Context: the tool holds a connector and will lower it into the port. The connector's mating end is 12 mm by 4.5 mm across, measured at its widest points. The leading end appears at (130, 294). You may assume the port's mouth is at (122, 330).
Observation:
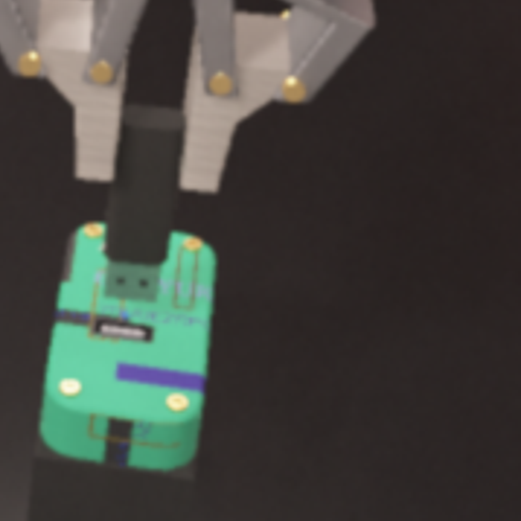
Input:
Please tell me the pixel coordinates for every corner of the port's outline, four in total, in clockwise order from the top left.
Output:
(96, 319), (151, 327), (149, 340), (94, 333)

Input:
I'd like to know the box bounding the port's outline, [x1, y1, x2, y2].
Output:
[94, 319, 151, 340]

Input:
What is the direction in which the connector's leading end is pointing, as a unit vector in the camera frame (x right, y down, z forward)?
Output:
[-0.01, 0.80, 0.60]

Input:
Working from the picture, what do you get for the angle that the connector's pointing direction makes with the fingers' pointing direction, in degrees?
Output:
6.8°

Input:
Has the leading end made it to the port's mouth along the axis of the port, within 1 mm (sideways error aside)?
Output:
No

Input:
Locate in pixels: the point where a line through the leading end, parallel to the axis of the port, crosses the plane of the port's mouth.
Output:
(125, 327)

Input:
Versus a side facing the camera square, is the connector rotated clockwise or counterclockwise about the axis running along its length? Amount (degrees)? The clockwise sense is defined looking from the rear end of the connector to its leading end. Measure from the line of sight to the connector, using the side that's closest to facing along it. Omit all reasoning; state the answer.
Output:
Counterclockwise, 3.2°

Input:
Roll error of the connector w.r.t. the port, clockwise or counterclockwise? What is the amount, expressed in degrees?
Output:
Counterclockwise, 3.2°

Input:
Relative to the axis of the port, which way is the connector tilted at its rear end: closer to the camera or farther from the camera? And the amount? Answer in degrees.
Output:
Closer, 3.4°

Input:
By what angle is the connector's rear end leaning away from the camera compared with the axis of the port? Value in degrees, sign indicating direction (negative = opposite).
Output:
-3.4
